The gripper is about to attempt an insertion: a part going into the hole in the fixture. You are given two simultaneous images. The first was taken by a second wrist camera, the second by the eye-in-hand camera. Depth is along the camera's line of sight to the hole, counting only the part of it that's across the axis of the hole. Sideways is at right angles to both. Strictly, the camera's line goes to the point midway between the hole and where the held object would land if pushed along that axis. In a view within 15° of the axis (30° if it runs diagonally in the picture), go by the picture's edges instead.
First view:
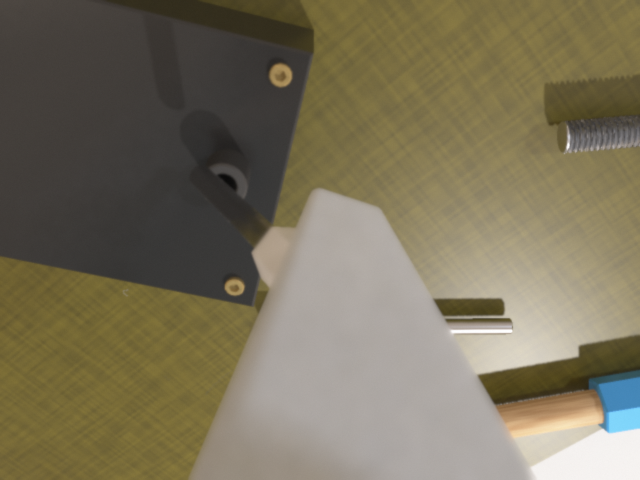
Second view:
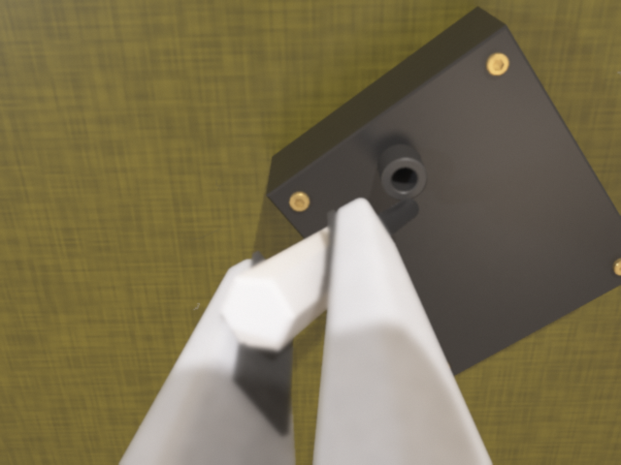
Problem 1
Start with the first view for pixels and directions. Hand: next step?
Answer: Tilt the part's tail end 23° left and 14° farther from the camera, pivoting on its tip. Shift the part 4.9 mm right and 1.8 mm farther from the camera. Then slide it straight in.
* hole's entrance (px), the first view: [223, 186]
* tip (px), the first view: [200, 176]
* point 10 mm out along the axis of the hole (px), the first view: [216, 207]
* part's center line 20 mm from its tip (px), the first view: [235, 209]
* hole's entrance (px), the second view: [404, 180]
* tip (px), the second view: [408, 208]
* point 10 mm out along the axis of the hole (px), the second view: [411, 200]
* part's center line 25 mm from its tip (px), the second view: [372, 233]
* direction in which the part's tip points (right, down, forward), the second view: [0.39, -0.21, 0.90]
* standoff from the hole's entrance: 2.9 mm
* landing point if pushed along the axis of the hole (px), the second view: [406, 202]
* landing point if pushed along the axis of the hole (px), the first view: [202, 170]
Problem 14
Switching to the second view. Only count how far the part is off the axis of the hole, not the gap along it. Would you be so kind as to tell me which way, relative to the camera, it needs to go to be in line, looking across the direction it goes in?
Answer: Toward the camera
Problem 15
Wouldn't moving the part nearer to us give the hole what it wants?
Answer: Yes
